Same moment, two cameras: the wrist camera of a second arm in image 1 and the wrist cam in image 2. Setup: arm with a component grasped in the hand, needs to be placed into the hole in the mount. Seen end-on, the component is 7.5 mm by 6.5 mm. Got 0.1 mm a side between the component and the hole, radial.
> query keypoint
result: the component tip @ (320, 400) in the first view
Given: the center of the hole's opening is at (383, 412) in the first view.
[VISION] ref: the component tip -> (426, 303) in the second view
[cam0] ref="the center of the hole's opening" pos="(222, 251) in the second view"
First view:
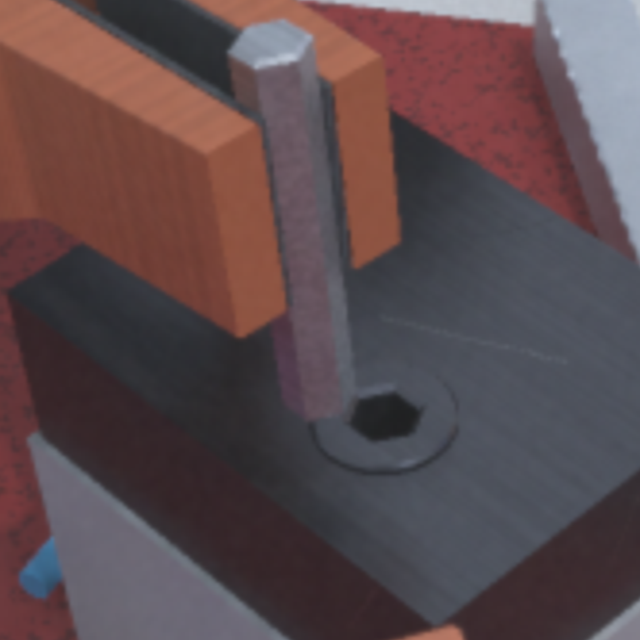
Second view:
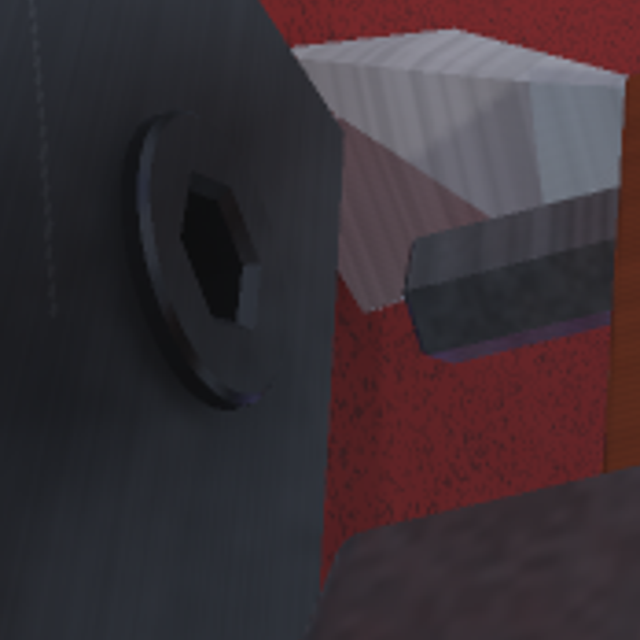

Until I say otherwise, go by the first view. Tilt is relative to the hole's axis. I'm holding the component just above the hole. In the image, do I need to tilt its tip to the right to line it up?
No
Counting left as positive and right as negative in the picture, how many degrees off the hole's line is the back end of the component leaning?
3°
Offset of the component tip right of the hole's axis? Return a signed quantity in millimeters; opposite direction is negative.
-6.5
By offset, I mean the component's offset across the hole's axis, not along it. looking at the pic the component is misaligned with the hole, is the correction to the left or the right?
to the right
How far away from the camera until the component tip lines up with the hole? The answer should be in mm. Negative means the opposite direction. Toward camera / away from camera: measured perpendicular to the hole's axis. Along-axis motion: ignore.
+5.5
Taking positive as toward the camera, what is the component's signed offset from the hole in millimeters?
+5.5 mm
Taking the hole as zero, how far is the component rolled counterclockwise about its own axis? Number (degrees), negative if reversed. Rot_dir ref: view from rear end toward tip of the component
-3
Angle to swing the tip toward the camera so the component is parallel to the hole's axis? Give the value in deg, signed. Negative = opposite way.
-5
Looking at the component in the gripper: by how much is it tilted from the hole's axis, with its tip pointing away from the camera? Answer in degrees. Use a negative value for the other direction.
-5
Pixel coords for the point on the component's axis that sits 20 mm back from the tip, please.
(297, 234)
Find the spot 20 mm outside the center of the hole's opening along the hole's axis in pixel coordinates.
(377, 265)
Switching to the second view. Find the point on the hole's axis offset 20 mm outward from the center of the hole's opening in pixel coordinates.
(582, 136)
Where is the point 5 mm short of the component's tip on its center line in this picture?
(511, 281)
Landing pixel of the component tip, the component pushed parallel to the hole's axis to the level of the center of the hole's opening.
(293, 345)
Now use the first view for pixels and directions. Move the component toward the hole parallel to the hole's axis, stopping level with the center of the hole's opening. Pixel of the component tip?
(324, 454)
